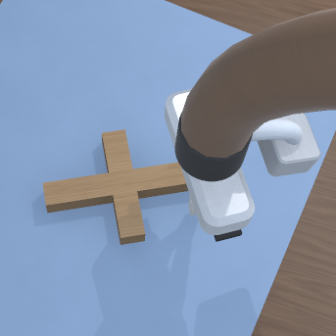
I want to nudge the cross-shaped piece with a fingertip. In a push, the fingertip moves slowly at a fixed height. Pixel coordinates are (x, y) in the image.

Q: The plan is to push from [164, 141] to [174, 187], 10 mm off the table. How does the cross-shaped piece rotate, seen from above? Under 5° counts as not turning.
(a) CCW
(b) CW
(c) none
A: b

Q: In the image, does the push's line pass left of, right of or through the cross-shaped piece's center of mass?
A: Right of it

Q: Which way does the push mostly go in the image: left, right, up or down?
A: down
